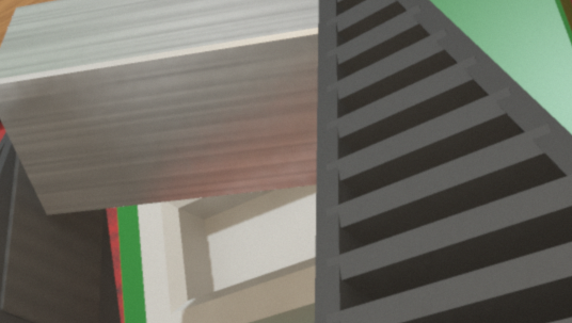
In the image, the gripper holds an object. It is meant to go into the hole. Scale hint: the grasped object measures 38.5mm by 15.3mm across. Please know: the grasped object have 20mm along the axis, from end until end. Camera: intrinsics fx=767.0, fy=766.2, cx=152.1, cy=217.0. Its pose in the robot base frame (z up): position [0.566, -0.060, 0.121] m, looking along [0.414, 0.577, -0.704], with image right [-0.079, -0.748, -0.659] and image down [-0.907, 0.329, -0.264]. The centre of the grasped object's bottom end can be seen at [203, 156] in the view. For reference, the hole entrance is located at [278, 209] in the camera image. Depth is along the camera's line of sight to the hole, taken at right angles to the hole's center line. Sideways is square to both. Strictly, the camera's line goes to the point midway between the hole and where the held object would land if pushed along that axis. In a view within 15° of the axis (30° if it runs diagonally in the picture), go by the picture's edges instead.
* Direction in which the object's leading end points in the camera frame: [0.24, 0.69, 0.68]
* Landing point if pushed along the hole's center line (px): [291, 202]
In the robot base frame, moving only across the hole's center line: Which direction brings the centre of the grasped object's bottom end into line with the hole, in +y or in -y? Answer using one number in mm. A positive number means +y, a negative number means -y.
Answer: +2.2
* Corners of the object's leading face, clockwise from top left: [68, 137], [357, 97], [370, 181], [48, 217]
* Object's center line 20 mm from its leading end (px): [167, 17]
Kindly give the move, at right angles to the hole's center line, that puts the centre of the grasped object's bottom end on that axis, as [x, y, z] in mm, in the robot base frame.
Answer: [-0.3, 2.2, 0.0]
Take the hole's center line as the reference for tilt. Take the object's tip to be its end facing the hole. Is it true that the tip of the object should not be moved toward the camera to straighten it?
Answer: No
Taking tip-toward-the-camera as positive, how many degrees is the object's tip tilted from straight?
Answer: -5.3 degrees
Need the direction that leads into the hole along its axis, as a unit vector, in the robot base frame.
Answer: [0.00, 0.00, -1.00]
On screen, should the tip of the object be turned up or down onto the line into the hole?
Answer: up
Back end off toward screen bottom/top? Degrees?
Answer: Toward screen top, 34.3°
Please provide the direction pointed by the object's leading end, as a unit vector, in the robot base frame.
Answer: [-0.36, 0.44, -0.82]
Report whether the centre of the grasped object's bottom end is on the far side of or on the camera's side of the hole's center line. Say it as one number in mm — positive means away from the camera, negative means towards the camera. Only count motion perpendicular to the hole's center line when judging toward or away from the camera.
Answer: -1.4
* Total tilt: 34.6 degrees
